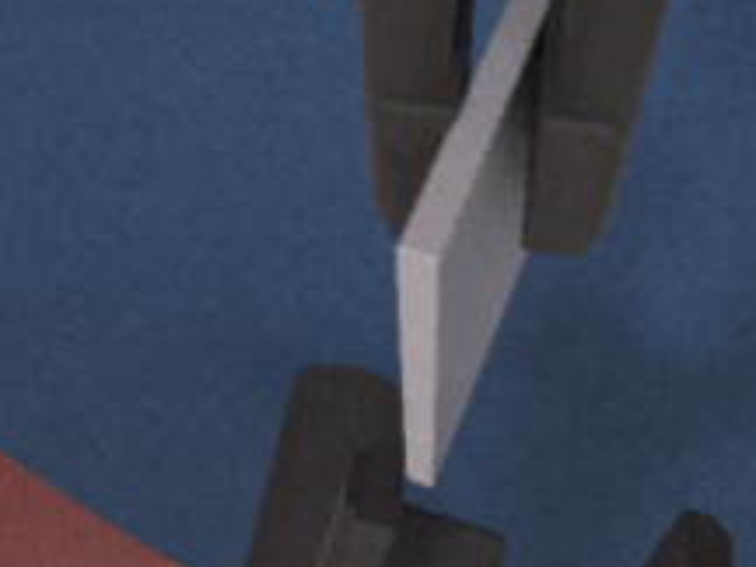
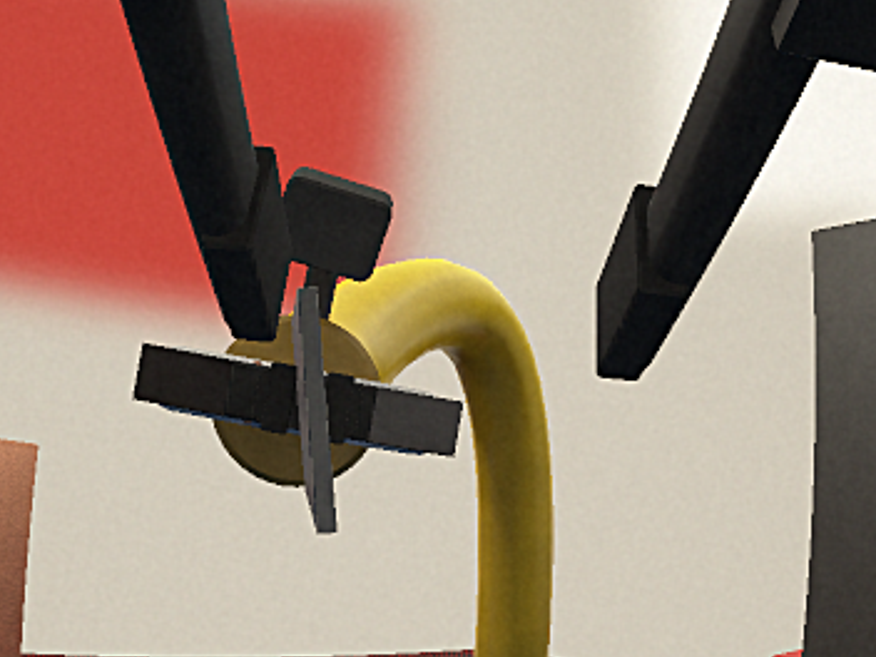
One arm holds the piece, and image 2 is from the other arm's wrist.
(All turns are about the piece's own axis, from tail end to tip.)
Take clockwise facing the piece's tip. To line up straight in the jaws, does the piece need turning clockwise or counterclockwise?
clockwise
